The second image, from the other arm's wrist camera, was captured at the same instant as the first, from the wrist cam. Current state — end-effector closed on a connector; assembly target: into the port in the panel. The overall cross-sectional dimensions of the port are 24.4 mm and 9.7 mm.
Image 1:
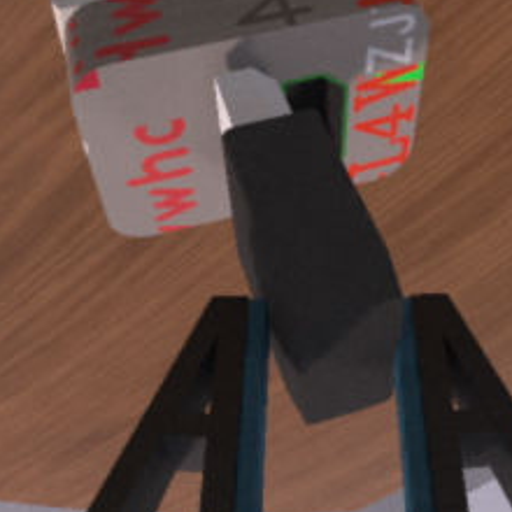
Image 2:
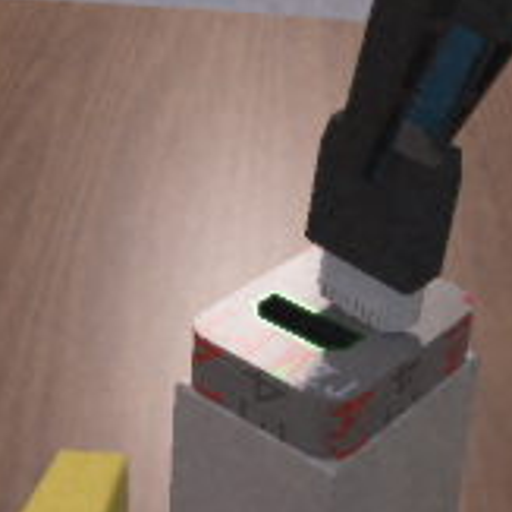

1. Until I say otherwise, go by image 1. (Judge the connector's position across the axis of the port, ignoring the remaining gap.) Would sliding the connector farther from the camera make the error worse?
No
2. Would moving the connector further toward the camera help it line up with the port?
No
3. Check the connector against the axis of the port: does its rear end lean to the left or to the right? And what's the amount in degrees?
Right, 1°
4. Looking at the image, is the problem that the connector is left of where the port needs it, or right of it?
It's left of it.
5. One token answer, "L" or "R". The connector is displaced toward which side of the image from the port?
L
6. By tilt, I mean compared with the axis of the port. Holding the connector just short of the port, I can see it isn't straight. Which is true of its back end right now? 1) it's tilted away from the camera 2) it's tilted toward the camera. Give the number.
2
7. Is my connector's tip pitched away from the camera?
Yes.
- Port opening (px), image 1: [314, 130]
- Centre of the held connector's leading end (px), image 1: [250, 128]
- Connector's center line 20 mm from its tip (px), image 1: [290, 227]
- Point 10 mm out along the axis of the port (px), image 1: [335, 176]
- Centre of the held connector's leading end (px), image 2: [362, 305]
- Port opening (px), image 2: [303, 323]
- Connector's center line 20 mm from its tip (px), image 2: [377, 227]
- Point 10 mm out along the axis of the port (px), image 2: [306, 282]
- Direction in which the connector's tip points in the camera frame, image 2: [-0.16, 0.88, 0.44]
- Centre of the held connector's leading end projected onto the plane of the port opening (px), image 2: [361, 315]
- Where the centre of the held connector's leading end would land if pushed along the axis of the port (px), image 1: [246, 116]
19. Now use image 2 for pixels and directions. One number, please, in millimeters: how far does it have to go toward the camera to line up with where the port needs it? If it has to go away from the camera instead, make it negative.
+5 mm
